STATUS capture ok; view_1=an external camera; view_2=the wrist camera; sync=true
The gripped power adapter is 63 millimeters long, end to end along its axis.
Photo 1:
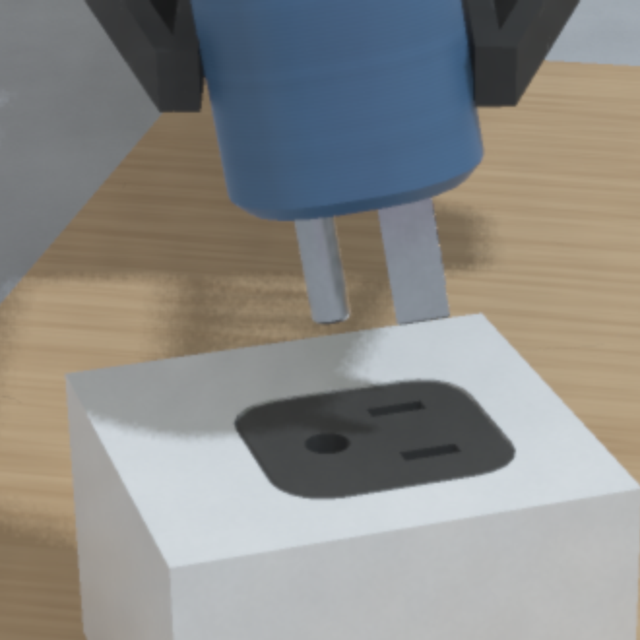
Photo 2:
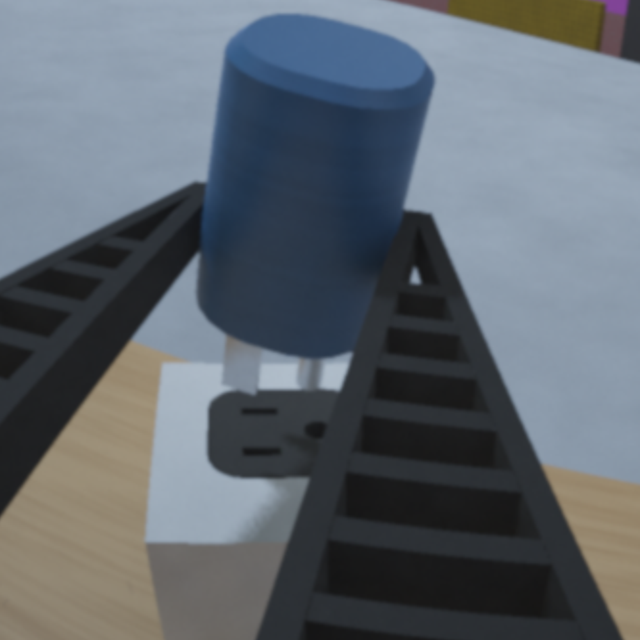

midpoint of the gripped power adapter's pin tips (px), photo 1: (380, 311)
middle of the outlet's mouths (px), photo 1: (373, 436)
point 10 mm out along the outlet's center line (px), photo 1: (372, 361)
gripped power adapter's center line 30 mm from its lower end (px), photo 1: (338, 68)
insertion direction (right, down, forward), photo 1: [0.00, 0.89, 0.46]
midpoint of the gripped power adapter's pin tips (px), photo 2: (276, 374)
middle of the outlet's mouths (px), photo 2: (287, 430)
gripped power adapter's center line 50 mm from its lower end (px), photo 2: (318, 128)
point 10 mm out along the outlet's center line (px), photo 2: (286, 388)
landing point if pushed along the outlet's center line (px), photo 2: (277, 439)
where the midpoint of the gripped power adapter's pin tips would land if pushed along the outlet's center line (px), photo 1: (381, 424)
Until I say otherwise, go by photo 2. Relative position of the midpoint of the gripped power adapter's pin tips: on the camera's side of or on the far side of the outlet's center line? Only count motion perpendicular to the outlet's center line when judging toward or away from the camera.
camera's side
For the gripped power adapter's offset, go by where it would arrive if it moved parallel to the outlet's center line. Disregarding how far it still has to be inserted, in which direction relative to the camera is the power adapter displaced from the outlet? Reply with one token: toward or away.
toward
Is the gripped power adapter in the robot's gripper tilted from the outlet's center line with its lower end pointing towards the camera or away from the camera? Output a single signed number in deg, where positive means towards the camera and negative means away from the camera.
-9
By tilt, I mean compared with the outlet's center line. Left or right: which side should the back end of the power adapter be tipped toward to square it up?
Left
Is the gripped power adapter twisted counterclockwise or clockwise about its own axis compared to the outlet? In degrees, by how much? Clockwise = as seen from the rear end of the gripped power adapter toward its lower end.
clockwise, 17°
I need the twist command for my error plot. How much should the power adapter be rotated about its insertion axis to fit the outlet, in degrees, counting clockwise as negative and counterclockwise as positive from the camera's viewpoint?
17°
